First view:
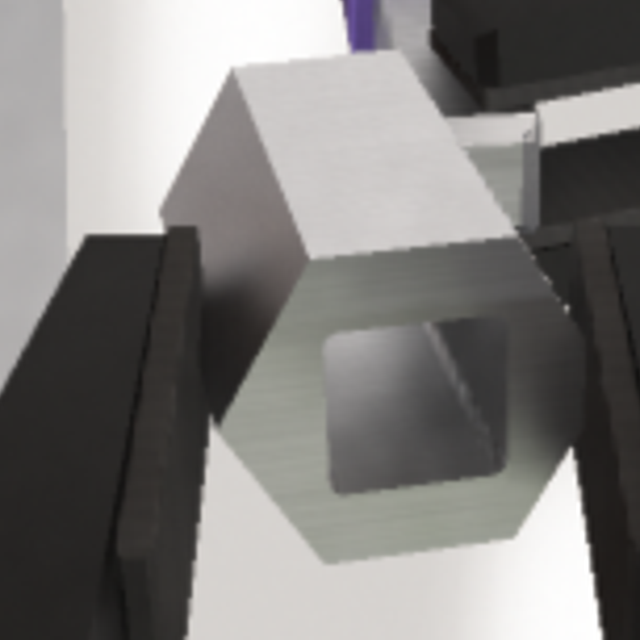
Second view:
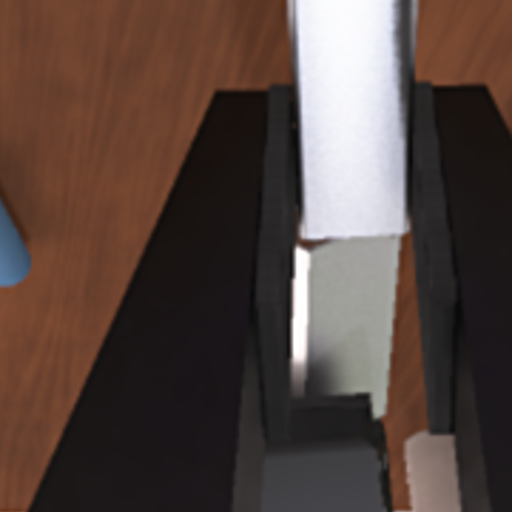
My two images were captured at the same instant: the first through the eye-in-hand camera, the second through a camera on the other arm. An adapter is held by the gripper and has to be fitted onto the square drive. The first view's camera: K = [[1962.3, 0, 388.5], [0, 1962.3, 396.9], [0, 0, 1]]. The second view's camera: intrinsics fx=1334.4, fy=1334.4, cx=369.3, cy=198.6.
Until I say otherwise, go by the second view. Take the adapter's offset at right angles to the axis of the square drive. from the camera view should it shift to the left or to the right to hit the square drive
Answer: to the right
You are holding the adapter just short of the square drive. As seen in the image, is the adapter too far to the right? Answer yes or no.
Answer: No
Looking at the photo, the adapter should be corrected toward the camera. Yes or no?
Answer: Yes
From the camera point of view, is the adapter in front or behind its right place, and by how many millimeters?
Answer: Behind, 14.6 mm
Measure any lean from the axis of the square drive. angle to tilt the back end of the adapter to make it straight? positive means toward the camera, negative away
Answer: -7.2°
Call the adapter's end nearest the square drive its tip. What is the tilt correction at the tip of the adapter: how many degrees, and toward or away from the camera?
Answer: 7.2° toward the camera
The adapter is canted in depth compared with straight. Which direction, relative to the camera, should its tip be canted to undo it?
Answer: Toward the camera
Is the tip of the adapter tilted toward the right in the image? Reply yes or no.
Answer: yes
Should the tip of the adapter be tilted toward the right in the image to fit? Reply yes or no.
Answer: no
